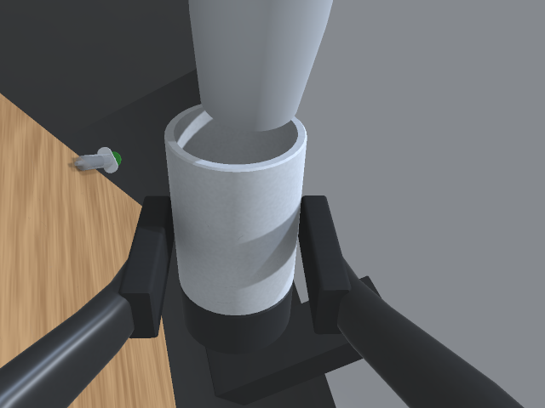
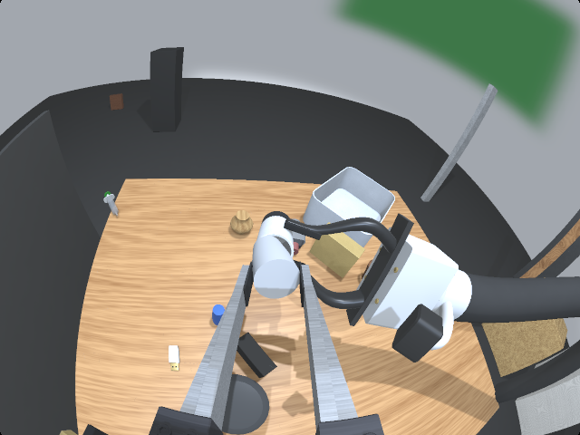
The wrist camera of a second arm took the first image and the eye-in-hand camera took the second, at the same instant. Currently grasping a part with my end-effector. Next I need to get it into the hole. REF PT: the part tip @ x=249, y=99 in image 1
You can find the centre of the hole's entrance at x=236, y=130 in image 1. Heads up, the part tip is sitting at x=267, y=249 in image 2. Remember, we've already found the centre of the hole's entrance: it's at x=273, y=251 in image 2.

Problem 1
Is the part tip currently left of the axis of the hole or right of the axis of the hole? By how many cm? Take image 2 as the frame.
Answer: left, 0.51 cm

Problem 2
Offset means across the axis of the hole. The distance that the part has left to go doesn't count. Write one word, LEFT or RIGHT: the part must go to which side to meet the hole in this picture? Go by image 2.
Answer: RIGHT

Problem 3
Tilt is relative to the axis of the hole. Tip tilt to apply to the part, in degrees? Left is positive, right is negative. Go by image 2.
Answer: -11.9°

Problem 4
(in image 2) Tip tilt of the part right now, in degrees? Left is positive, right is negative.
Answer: +11.9°

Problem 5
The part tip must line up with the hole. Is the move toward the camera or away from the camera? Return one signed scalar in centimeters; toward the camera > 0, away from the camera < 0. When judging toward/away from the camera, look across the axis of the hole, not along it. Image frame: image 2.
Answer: -0.39

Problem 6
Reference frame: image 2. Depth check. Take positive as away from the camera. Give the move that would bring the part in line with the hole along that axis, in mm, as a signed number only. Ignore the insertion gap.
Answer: +3.9
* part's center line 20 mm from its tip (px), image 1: x=258, y=12
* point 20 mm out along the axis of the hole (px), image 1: x=236, y=37
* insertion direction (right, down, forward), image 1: [-0.04, 0.79, 0.61]
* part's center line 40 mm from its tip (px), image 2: x=277, y=278
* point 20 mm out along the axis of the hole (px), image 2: x=272, y=265
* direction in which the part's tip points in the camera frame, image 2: [-0.23, -0.31, 0.92]
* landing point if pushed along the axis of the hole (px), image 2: x=267, y=246
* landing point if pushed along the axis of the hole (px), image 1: x=249, y=117
